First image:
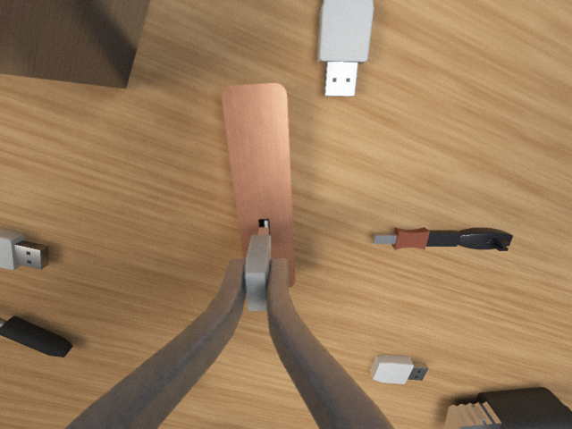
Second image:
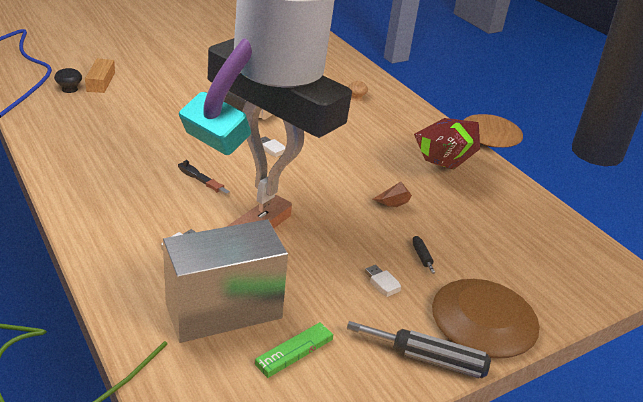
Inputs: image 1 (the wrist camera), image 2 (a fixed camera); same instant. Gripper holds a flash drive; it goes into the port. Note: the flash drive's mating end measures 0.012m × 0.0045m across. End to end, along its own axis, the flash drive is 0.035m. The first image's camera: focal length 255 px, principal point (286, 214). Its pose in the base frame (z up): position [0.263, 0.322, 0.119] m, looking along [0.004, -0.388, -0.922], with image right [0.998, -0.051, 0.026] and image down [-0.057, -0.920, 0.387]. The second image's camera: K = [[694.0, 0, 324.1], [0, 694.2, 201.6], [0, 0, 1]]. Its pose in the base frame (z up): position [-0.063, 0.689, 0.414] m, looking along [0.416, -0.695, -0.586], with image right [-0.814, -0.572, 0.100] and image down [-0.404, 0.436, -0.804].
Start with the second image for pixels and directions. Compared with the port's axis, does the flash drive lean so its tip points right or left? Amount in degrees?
Left, 1.9°

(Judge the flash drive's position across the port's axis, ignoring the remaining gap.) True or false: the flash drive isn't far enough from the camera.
False

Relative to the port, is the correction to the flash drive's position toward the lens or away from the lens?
Toward the lens

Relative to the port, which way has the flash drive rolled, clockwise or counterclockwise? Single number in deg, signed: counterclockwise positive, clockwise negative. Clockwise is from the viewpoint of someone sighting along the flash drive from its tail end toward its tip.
-2.9

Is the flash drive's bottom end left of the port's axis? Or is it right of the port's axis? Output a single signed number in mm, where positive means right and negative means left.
1.0

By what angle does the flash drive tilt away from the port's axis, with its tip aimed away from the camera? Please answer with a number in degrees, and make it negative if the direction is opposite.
0.0

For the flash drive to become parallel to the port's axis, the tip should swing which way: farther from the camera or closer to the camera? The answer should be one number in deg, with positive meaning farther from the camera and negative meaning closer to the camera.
0.0

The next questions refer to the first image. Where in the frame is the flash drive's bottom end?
(264, 239)

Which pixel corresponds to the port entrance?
(264, 231)

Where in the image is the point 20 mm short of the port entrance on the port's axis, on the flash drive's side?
(262, 254)

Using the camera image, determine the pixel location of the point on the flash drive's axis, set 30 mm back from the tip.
(257, 283)

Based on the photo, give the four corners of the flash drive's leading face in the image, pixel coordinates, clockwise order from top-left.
(258, 227), (269, 227), (269, 250), (259, 250)

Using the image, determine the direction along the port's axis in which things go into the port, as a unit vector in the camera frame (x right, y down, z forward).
[-0.03, -0.39, 0.92]

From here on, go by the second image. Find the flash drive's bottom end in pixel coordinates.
(264, 209)

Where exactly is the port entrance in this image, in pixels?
(263, 214)

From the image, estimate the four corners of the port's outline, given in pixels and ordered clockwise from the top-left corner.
(257, 215), (265, 210), (269, 212), (261, 218)

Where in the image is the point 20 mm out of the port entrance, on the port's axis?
(264, 196)

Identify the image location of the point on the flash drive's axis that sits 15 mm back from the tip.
(265, 196)

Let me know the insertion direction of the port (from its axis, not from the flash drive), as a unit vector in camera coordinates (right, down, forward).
[-0.10, 0.80, 0.59]

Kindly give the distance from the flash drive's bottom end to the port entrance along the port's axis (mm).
4.7 mm

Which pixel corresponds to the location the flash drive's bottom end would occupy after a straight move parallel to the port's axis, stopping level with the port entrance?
(264, 213)

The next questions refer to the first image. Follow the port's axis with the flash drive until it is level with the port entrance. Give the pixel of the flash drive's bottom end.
(265, 234)
